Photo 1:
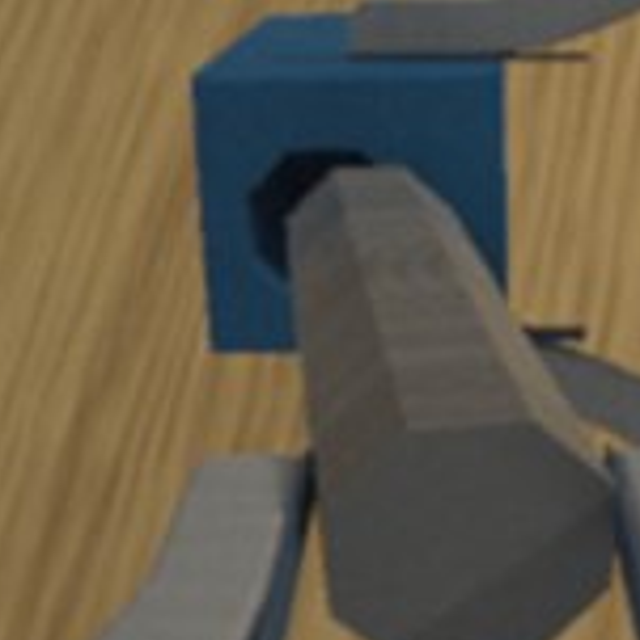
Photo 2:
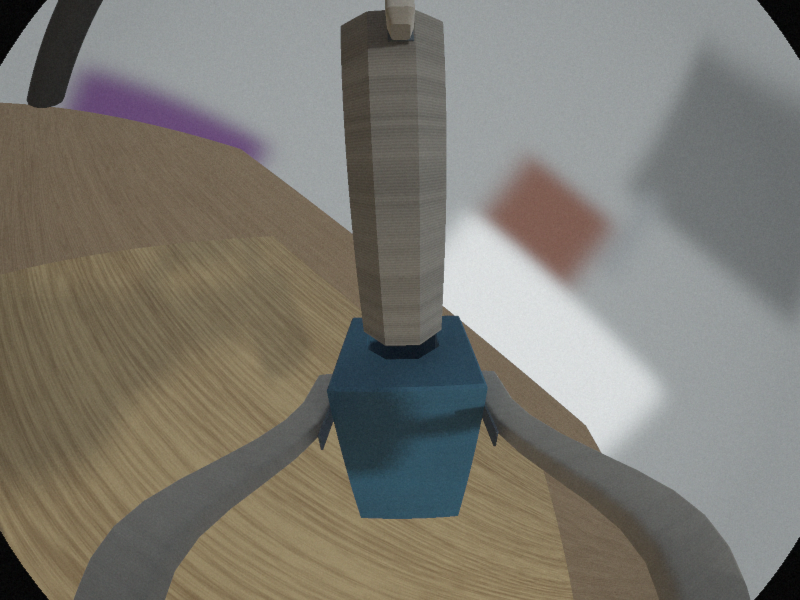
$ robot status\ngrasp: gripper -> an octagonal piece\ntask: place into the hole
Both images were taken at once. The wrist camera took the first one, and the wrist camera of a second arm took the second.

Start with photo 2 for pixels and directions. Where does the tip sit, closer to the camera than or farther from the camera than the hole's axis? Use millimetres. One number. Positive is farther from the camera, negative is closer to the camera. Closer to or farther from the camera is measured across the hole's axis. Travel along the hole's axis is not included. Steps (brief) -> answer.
Photo 2: tip at [402, 321], hole at [402, 339]
Photo 1: tip at [370, 246], hole at [326, 228]
Let g be the gap along the axis, d the offset away from photo 2's camera, and s the offset to the right in photo 2
s ≈ 0.2 mm
In photo 2 it looks 4.8 mm out along the axis: 0.87 g + 0.5 d = 4.8
In photo 1 it looks 5.7 mm across the axis (right is positive): -0.93 d - 0.36 s = 5.7
Solving: g = 9.1 mm, d = -6.2 mm
Answer: -6.2
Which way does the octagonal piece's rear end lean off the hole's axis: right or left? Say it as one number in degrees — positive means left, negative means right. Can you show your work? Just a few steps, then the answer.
Tip at [402, 321]
50 mm back along its center line: [395, 116]
If it were straight, that would be at [397, 121]
The difference has a component of 1.7 px left
At about 4.64 px/mm, that's 1.7 / 4.64 = 0.4 mm
Its rear end leans asin(0.4 / 50) = 0° that way
Answer: 0
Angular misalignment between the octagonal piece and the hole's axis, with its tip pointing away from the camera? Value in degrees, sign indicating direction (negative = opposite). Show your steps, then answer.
If it were straight, the octagonal piece would be seen about 64° from end-on
It's seen about 55° from end-on
Its rear end leans 64 - 55 = 9° closer to the camera, so its tip points farther from the camera
Answer: +9
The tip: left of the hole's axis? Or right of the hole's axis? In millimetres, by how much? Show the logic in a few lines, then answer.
Tip at [402, 321], hole at [402, 339]
Gap along the axis ≈ 9.0 mm
Pushed straight in, it lands at [403, 350]
Its miss has a component of 0.6 px right
Scale that way ≈ 3.49 px/mm
Offset = 0.6 / 3.49 = 0.2 mm
Answer: right, 0.2 mm
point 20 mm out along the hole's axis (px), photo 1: [309, 278]
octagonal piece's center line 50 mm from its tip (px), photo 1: [429, 426]
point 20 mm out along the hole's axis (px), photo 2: [400, 274]
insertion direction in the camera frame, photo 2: [0.03, 0.93, 0.37]
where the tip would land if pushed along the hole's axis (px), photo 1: [374, 225]
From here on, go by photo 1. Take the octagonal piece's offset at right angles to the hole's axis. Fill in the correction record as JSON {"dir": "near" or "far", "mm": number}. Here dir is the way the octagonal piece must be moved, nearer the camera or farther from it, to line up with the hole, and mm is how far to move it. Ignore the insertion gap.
{"dir": "far", "mm": 2.0}
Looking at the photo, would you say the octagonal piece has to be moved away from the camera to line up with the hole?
Yes
